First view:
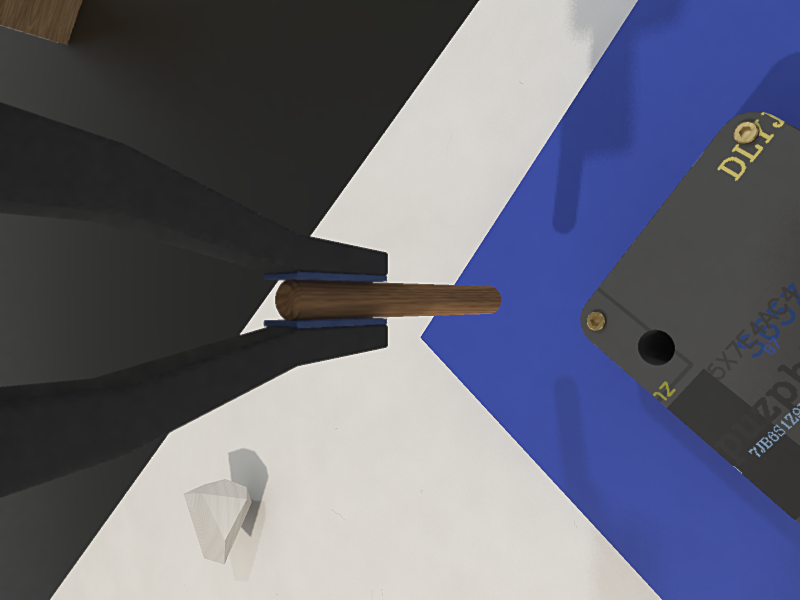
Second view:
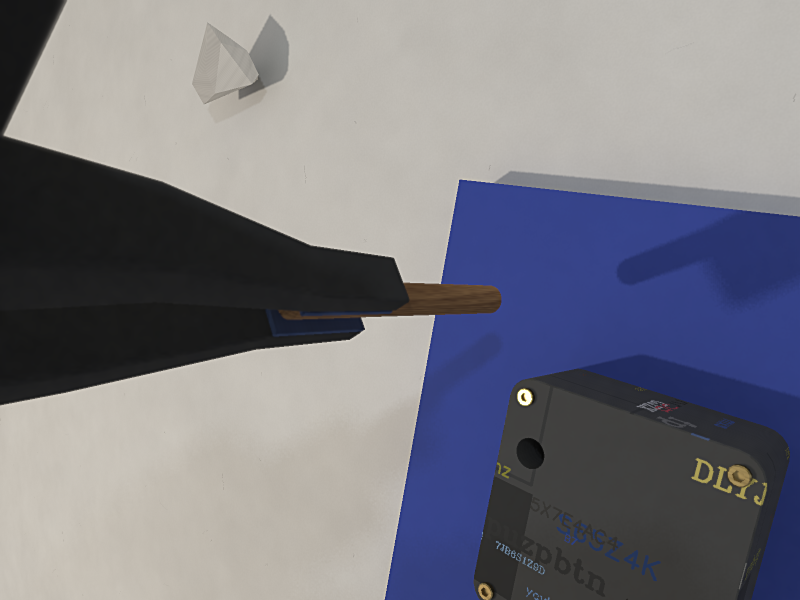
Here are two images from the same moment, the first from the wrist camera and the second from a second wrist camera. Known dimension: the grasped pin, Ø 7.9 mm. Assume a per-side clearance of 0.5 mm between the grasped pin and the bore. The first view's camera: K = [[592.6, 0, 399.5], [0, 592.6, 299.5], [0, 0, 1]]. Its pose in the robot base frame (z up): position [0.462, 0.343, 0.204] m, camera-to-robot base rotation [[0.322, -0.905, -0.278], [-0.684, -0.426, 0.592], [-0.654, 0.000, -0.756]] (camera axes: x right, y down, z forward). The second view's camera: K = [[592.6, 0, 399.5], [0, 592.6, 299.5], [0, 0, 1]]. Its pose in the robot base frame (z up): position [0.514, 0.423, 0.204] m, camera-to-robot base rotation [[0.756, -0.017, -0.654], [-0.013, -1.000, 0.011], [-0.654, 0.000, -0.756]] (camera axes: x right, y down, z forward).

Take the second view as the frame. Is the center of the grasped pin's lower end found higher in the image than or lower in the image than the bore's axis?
Higher
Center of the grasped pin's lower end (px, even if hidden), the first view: (491, 299)
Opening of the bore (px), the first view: (656, 347)
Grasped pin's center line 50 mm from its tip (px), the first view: (369, 299)
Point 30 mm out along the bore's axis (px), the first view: (608, 356)
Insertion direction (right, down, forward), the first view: [0.65, 0.00, 0.76]
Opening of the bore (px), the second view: (530, 453)
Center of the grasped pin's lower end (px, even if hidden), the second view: (491, 299)
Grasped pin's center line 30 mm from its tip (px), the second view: (425, 299)
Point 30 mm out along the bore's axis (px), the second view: (470, 477)
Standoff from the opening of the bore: 7.0 mm
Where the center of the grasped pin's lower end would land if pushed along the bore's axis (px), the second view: (504, 299)
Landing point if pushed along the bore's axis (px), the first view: (503, 299)
